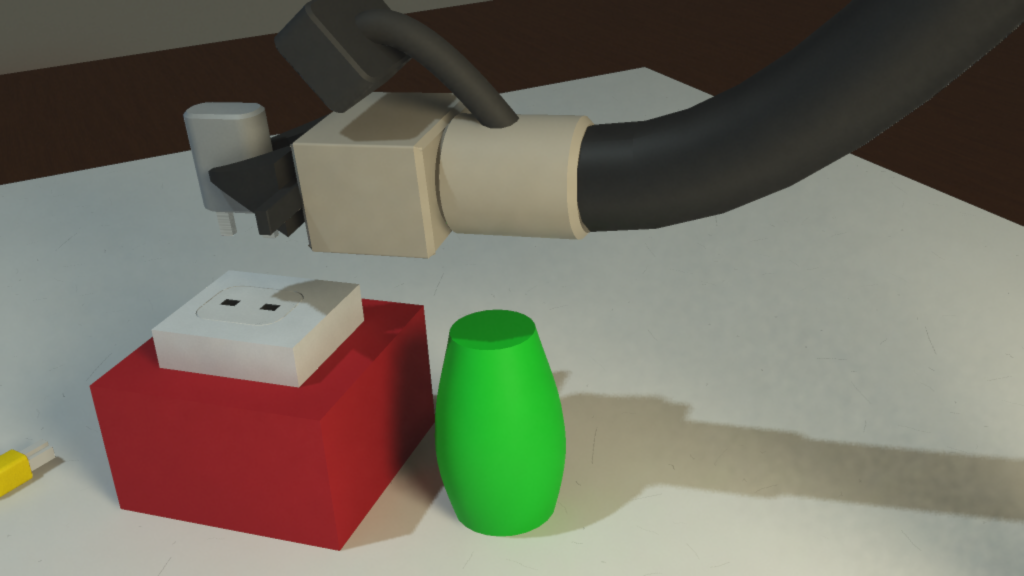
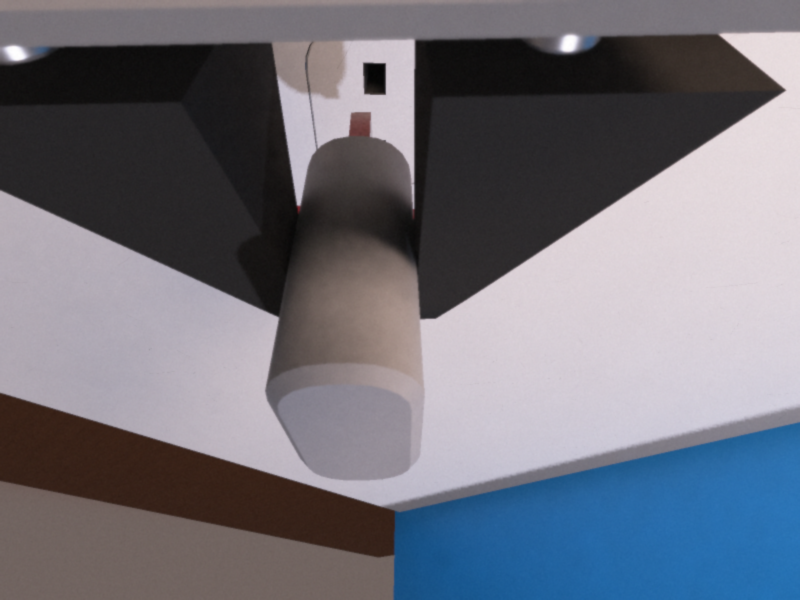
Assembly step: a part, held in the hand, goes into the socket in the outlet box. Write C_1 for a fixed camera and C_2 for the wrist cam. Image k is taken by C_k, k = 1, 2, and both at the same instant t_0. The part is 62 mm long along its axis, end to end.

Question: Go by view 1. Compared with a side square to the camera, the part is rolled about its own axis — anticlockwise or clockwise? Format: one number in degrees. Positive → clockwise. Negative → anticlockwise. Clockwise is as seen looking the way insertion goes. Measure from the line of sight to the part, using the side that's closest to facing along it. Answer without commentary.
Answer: 34
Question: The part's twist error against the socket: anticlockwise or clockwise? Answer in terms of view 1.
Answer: The twist error is anticlockwise.
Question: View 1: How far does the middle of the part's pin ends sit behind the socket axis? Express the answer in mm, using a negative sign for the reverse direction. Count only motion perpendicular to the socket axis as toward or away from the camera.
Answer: -3.6
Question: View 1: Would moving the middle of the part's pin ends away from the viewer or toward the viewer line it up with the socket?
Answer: away
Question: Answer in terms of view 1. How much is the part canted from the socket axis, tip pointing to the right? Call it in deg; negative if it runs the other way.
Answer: 2
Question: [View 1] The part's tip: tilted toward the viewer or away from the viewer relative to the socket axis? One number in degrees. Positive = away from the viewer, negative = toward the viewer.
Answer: 1
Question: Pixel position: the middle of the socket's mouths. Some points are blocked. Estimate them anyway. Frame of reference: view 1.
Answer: (250, 304)
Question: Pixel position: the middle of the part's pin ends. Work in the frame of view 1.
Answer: (250, 235)
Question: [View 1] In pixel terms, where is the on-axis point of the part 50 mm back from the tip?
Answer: (228, 133)
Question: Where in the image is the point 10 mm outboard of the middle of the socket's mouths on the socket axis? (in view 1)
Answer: (246, 286)
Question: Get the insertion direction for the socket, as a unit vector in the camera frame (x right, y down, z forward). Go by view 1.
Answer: [0.06, 0.90, 0.44]
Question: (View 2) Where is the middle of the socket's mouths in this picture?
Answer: (375, 118)
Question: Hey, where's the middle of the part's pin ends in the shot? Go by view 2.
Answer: (366, 171)
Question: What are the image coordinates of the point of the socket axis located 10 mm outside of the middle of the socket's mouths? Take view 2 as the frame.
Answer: (373, 136)
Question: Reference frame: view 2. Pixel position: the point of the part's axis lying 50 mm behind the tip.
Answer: (357, 366)
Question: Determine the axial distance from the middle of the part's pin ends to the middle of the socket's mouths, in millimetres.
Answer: 36.7 mm
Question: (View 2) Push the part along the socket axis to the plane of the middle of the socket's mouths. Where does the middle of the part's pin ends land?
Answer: (374, 95)
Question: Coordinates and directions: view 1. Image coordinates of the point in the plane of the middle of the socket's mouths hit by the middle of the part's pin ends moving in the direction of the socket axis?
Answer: (262, 306)
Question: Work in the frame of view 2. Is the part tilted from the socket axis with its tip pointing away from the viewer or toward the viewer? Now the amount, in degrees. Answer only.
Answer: toward, 1°
